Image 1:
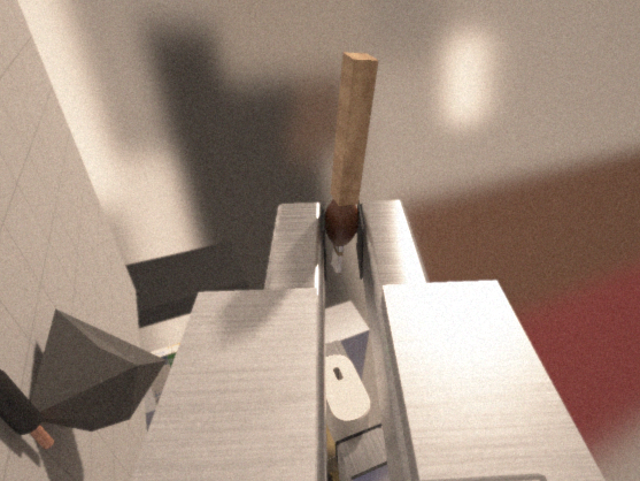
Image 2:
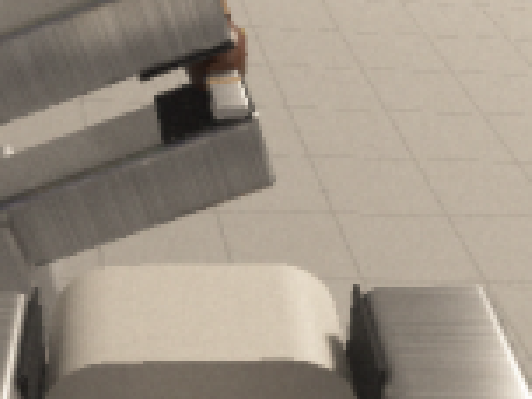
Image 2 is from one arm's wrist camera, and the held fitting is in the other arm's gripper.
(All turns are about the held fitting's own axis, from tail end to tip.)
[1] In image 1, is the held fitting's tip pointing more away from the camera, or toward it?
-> Away
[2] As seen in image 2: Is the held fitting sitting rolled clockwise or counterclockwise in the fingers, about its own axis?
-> Clockwise
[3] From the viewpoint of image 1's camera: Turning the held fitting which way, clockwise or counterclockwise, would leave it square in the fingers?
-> Clockwise
